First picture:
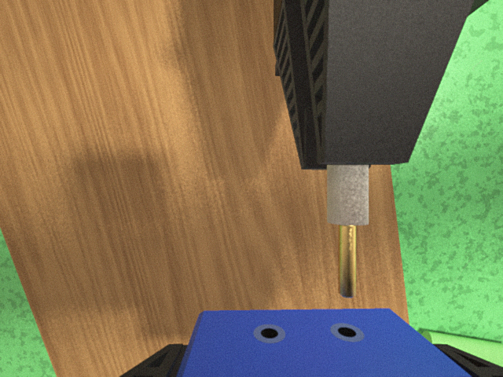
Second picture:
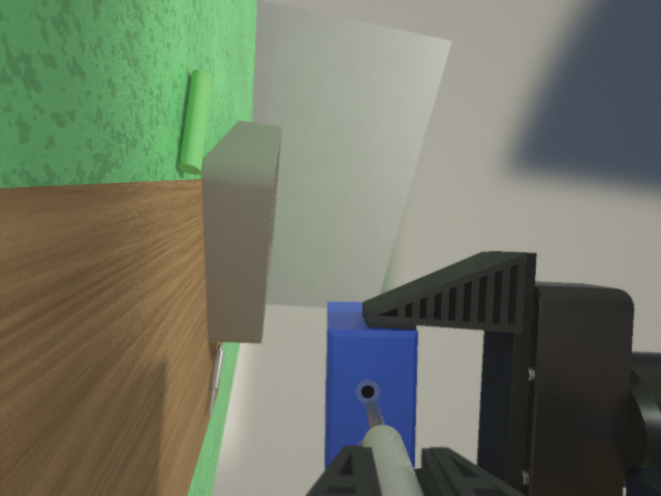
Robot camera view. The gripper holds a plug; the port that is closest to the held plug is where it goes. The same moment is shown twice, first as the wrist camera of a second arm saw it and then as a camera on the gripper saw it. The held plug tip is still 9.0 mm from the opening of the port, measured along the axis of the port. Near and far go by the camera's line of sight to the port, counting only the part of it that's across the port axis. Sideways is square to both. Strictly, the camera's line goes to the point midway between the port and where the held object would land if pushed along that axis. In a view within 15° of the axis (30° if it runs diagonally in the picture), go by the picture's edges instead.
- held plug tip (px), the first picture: [346, 295]
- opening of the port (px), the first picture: [346, 332]
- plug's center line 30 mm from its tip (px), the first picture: [347, 173]
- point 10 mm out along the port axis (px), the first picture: [346, 291]
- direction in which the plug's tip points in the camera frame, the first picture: [0.00, 1.00, 0.01]
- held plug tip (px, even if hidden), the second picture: [371, 406]
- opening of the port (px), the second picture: [367, 391]
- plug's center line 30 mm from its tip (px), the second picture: [393, 482]
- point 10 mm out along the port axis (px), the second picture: [372, 407]
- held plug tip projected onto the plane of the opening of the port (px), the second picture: [367, 391]
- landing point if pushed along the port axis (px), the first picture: [346, 332]
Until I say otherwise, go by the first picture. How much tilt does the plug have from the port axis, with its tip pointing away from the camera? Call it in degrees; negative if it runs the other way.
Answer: 0
